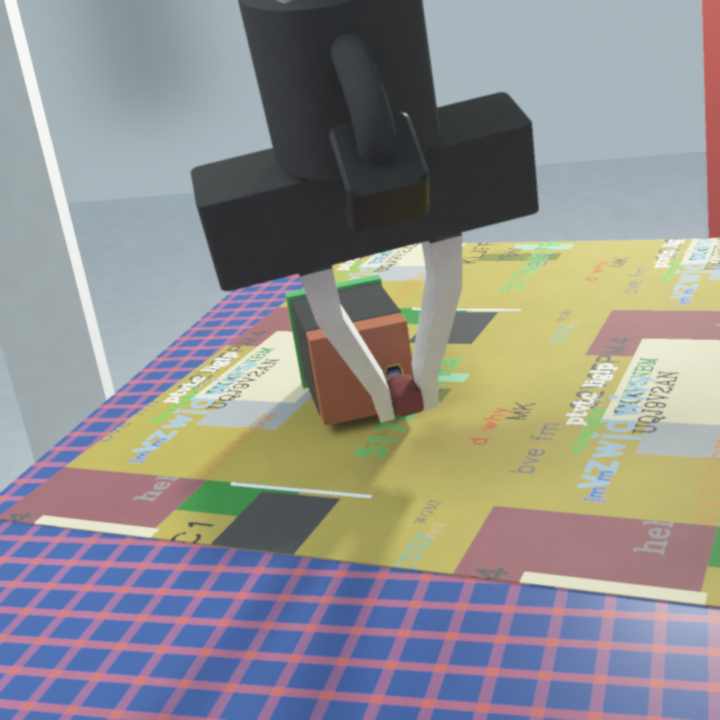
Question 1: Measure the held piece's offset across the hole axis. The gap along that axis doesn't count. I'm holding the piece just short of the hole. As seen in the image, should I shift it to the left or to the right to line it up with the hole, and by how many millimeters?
To the right, 2.0 mm

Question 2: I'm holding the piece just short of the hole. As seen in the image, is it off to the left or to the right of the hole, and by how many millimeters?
To the left, 2.0 mm
